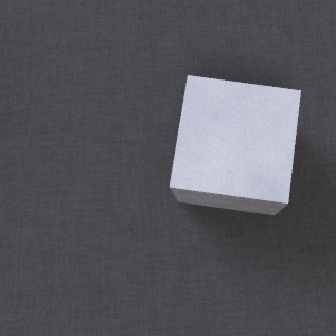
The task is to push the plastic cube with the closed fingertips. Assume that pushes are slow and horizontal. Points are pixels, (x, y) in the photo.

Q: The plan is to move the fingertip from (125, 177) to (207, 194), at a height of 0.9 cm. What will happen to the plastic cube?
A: It slides, and turns counterclockwise by about 25° (seen from above).
